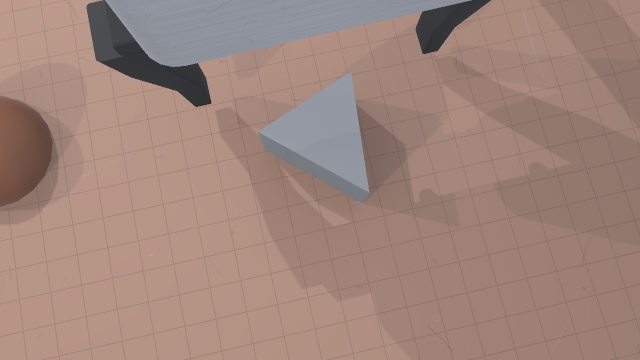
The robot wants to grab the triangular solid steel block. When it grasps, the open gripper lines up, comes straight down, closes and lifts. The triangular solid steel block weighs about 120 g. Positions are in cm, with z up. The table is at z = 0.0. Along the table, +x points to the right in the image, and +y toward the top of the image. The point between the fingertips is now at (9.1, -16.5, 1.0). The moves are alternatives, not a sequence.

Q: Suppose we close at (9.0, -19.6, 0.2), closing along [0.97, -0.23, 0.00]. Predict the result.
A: It's held firmly, and lifts cleanly.

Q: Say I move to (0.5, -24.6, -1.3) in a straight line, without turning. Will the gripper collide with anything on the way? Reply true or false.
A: true

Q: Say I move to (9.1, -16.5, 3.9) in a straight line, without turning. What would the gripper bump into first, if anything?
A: Nothing

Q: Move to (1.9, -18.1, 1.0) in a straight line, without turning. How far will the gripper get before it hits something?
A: About 5.8 cm
